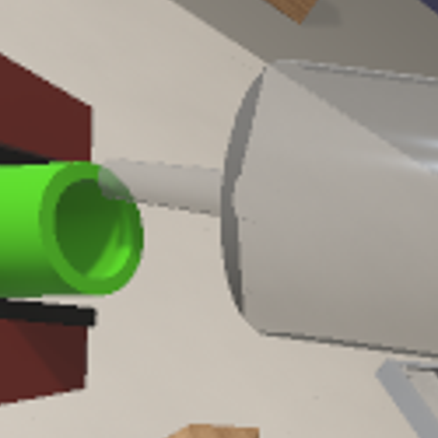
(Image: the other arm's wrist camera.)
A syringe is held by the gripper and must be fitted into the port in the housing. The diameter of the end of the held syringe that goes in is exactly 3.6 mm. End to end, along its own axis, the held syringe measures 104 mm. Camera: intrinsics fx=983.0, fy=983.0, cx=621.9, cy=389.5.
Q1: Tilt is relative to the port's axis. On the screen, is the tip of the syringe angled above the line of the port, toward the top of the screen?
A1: Yes

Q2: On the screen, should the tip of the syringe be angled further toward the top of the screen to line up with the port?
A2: No
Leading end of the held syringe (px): (109, 178)

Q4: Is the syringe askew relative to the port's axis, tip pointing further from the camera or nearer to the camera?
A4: Nearer

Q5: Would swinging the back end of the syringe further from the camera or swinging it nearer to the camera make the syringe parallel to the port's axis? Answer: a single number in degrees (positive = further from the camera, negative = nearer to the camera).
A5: -11

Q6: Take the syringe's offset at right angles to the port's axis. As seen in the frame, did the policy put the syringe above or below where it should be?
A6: Above
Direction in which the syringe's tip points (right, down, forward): [-0.99, -0.14, 0.04]
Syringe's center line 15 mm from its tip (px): (306, 204)
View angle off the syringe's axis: 59 degrees
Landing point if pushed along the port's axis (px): (103, 178)
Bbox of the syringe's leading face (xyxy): [98, 158, 120, 197]
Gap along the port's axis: 1 mm
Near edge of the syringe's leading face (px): (98, 178)
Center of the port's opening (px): (94, 229)
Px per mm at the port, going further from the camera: 10.5

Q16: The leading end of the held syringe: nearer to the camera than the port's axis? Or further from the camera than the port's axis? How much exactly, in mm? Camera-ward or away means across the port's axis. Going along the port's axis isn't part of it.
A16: 2 mm further

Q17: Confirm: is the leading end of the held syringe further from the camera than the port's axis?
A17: Yes
